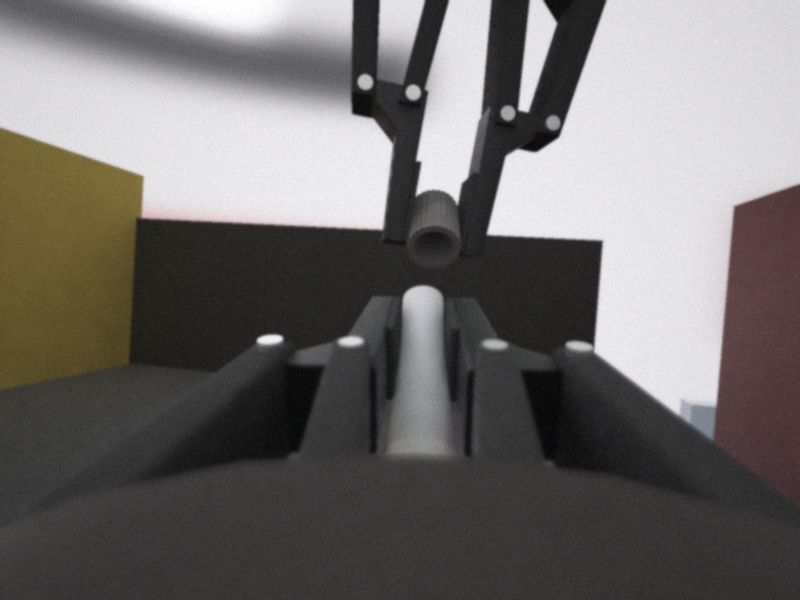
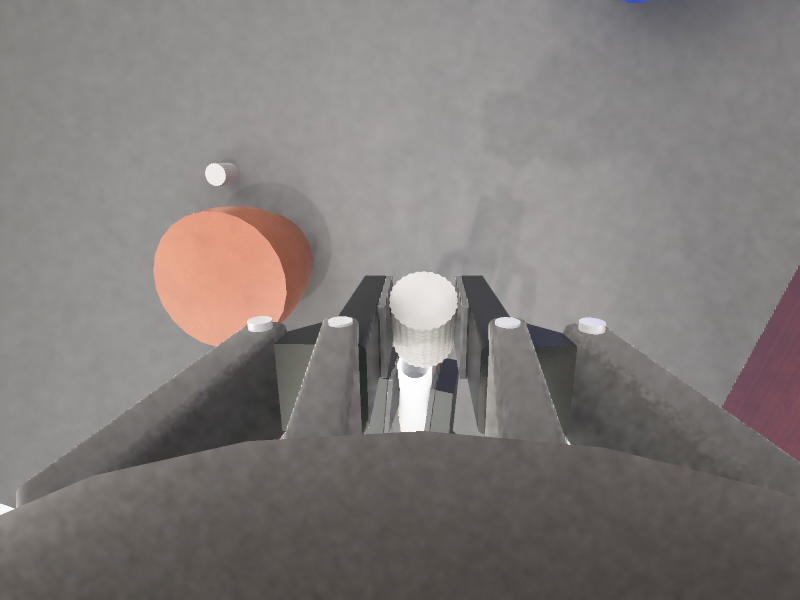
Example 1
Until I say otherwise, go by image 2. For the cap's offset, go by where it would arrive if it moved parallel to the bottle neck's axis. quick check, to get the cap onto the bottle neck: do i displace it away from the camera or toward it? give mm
away from the camera, 2.5 mm
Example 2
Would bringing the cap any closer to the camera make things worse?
Yes
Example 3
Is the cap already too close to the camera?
Yes
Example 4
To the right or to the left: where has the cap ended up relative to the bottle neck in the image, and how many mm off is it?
To the right, 2.7 mm
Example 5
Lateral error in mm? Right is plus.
2.7 mm
